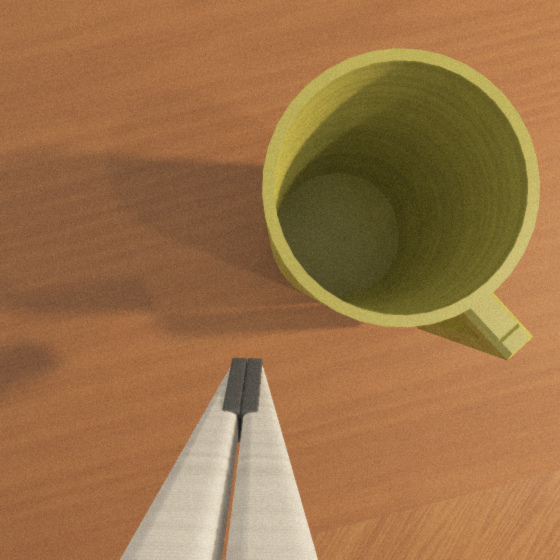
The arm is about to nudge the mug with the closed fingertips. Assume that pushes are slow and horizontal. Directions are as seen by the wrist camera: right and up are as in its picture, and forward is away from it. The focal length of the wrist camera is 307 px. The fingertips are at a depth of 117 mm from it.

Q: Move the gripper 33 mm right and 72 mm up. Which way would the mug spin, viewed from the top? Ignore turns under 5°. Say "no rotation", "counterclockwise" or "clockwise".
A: clockwise
